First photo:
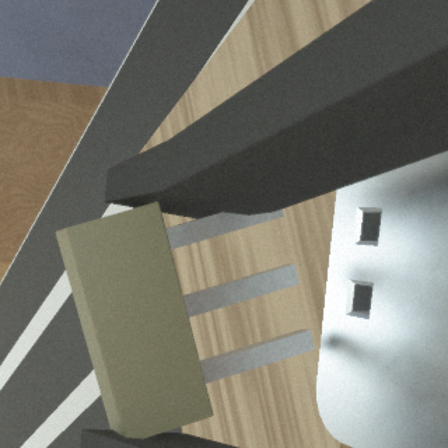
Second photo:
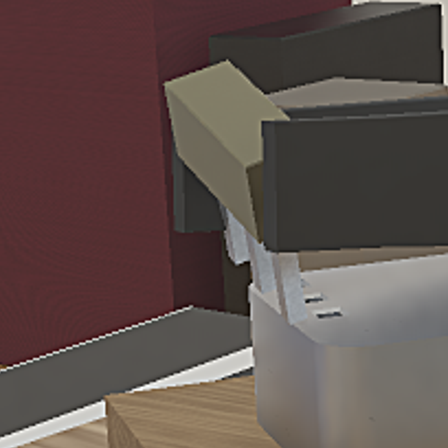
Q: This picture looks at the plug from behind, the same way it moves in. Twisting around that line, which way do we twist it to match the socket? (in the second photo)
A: Clockwise.

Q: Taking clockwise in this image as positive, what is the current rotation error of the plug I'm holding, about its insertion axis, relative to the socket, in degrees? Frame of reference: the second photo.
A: -6.4°

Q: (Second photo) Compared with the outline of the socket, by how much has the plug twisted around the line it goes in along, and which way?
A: Anticlockwise, 6.4°.

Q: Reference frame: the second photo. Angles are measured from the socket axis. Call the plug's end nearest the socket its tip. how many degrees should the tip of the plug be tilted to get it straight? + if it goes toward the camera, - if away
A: +20.1°

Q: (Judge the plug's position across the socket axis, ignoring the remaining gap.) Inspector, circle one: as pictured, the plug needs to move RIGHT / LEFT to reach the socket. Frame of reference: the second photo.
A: Right

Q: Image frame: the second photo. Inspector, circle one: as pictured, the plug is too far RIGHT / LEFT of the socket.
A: Left

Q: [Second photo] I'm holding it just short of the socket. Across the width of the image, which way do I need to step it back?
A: To the right.

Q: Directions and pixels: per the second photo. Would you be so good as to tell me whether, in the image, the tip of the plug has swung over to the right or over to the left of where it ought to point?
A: It has swung 5.3° over to the right.

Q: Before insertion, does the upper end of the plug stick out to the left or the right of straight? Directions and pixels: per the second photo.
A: left

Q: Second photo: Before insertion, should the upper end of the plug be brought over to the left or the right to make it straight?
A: right

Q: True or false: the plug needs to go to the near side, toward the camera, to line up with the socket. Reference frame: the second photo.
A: False
